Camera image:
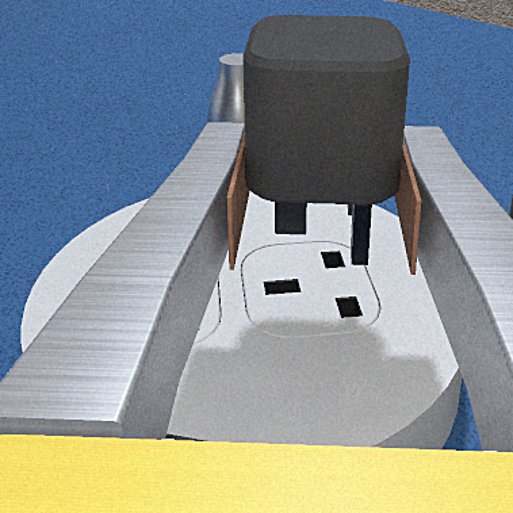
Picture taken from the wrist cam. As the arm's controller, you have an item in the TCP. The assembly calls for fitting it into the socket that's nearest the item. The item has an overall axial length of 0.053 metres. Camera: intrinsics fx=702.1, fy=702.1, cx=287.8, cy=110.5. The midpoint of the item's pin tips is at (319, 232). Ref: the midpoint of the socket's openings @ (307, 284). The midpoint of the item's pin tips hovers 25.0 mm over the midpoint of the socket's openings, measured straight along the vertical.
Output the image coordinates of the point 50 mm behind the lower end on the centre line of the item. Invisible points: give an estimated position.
(325, 47)
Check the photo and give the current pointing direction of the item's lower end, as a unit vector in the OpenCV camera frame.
[-0.01, 0.92, 0.40]
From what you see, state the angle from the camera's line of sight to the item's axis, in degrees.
57°
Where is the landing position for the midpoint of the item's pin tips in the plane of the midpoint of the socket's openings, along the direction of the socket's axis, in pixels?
(317, 309)
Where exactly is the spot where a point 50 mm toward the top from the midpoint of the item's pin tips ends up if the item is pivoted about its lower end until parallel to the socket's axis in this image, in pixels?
(325, 47)
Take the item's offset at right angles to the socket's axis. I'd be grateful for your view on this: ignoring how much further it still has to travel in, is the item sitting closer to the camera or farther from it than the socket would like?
closer
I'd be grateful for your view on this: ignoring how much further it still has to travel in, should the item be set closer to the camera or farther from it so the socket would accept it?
farther
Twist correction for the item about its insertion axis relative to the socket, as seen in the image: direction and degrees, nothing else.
counterclockwise 11°
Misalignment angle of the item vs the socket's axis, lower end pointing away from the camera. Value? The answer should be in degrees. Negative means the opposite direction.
0
